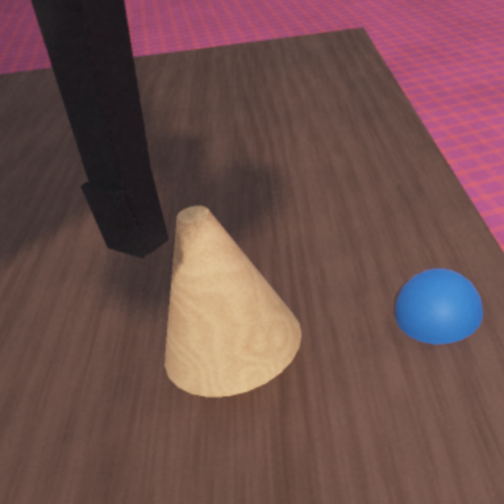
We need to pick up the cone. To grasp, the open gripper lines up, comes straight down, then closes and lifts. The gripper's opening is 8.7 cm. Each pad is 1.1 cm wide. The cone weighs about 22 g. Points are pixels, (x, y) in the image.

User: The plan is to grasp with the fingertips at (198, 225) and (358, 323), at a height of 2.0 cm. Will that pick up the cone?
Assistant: No.
